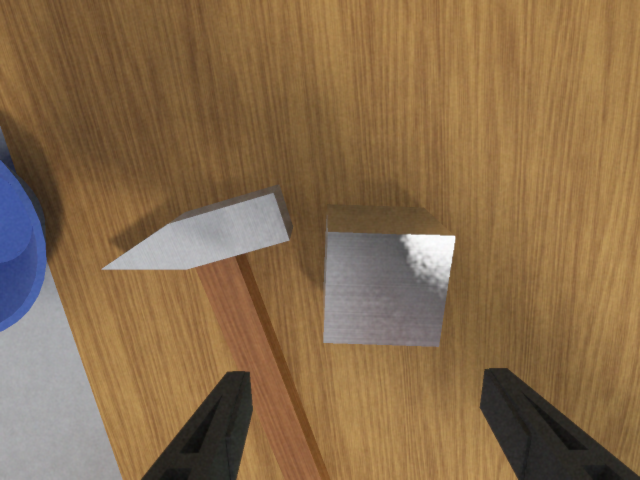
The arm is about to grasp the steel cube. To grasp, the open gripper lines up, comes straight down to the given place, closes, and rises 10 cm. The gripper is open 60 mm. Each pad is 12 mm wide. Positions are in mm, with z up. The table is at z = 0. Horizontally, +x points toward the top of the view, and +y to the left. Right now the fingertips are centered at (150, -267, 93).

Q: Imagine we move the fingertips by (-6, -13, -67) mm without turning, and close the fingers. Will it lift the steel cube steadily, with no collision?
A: Yes.
